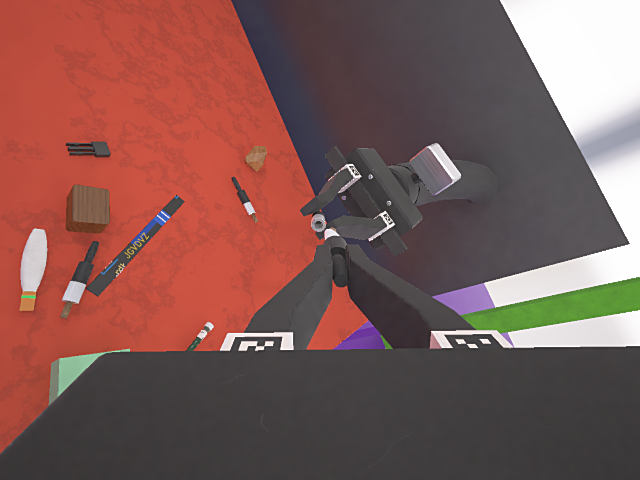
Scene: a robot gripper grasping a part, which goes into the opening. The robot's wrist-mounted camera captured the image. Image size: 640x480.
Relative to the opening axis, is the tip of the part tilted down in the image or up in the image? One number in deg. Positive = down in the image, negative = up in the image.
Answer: -1
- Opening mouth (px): (318, 225)
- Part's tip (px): (331, 231)
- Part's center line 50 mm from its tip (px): (336, 253)
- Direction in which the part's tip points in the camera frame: [0.01, -0.25, 0.97]

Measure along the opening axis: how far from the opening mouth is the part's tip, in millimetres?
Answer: Hard to tell when looking along the axis: probably 0 to 25 mm. A side view would help.
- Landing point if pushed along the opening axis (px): (330, 226)
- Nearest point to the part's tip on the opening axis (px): (318, 229)
